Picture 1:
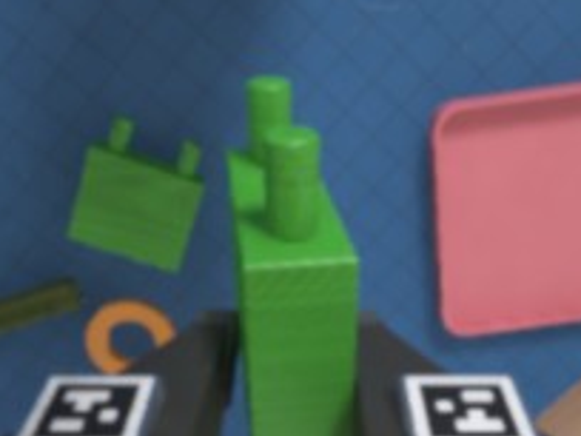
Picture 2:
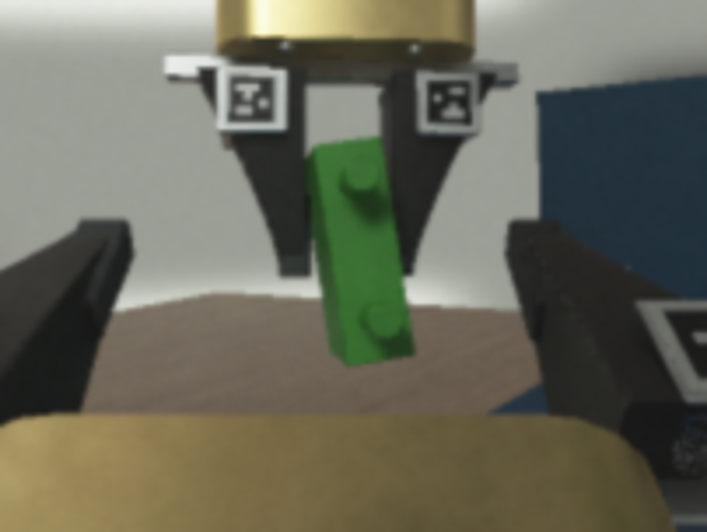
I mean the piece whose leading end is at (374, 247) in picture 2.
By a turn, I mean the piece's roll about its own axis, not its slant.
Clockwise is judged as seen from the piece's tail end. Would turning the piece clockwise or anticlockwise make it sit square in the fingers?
Anticlockwise
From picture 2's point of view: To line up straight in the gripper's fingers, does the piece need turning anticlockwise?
No
